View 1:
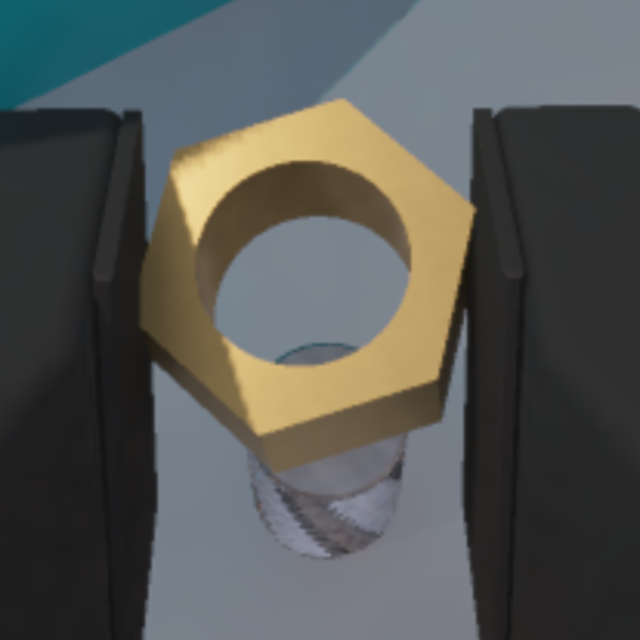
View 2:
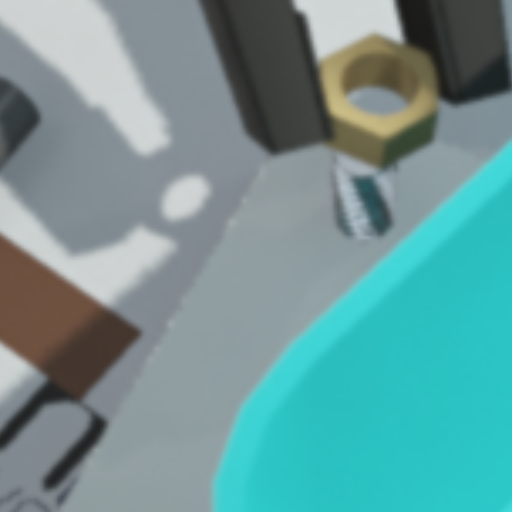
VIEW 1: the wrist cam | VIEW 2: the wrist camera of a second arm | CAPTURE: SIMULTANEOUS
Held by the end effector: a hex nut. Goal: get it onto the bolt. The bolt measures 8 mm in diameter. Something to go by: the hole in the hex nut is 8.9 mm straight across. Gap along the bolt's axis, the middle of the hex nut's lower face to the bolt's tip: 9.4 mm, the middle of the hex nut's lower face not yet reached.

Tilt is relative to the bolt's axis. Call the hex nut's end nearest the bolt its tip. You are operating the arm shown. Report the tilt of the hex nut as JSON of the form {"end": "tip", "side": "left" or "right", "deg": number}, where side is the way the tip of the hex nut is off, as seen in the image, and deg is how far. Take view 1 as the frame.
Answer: {"end": "tip", "side": "right", "deg": 5}
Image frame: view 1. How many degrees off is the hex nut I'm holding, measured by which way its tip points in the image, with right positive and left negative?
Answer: 5°
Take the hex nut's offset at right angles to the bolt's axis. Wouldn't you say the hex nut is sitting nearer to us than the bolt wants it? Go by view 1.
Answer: No
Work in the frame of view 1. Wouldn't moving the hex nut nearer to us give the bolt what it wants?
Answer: Yes
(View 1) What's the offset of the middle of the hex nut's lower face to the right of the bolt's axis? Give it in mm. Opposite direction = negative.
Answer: -1
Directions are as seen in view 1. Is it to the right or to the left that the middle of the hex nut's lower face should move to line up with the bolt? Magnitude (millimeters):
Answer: right, 1 mm
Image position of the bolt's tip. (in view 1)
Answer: (327, 419)
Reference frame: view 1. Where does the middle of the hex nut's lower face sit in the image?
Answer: (316, 312)
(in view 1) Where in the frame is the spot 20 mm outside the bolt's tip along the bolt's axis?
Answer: (330, 287)
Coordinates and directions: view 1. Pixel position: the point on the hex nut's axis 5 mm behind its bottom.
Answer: (306, 275)
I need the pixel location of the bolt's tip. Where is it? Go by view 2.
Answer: (364, 149)
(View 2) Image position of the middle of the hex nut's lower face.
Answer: (374, 118)
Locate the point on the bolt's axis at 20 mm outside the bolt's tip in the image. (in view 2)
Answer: (364, 49)
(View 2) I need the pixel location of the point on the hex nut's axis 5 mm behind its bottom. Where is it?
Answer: (378, 92)
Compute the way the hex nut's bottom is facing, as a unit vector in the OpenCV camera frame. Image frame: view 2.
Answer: [-0.08, 0.64, 0.77]
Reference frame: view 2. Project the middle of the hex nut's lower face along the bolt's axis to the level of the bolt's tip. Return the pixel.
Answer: (374, 164)
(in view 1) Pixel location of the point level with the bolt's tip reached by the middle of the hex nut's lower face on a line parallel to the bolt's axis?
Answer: (315, 371)
